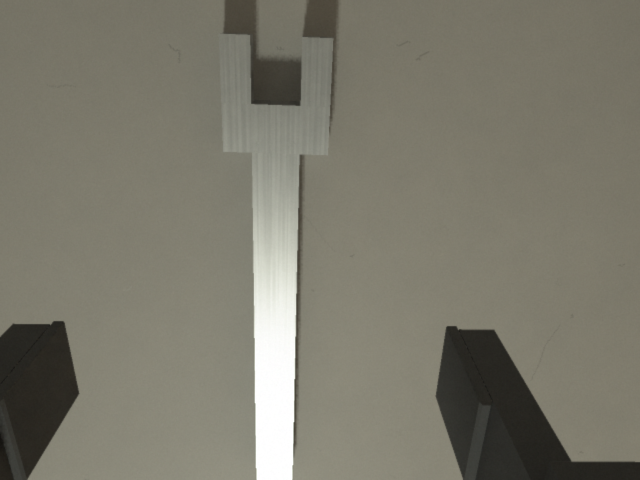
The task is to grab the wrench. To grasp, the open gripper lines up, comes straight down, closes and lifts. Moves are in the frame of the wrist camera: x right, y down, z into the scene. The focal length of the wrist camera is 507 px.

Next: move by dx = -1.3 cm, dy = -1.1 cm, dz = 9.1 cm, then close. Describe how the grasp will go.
It's held firmly, and lifts cleanly.

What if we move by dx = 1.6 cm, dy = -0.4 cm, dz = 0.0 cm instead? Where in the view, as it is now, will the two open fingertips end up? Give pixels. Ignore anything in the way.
(145, 341) and (511, 345)

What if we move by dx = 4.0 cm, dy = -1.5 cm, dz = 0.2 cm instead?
(253, 292) and (610, 297)
